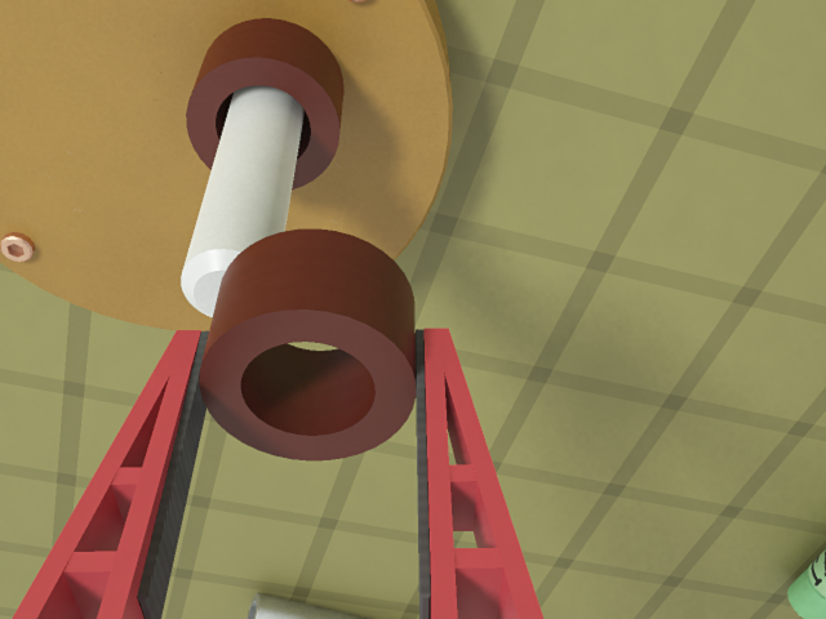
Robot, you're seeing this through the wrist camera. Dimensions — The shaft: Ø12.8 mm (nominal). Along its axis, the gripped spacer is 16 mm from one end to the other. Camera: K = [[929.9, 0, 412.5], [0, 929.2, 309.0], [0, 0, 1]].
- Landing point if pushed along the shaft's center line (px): (318, 298)
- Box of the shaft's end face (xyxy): [193, 270, 258, 320]
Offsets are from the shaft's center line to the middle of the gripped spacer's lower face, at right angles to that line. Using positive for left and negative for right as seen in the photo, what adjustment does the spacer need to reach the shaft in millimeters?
+12.2 mm
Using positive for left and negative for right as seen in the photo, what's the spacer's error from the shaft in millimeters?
-12.2 mm
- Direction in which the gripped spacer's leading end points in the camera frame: [-0.01, -0.66, 0.76]
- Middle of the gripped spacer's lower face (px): (317, 306)
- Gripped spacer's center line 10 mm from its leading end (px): (311, 358)
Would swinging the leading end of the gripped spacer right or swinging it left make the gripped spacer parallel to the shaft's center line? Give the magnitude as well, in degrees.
0°
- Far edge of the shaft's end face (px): (223, 319)
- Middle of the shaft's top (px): (226, 295)
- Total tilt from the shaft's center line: 0°
